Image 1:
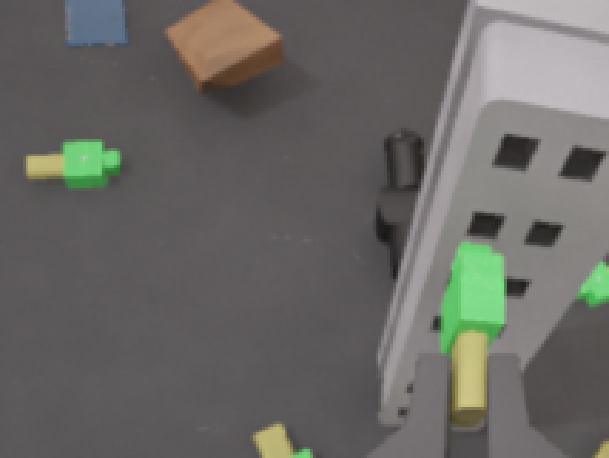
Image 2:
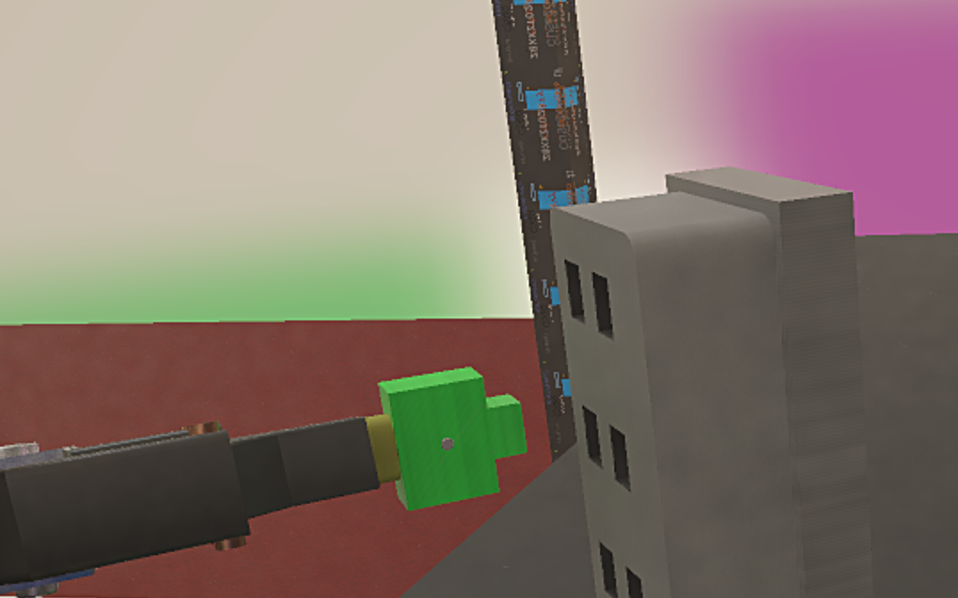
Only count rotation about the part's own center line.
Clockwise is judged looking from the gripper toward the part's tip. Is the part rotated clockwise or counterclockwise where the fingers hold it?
clockwise
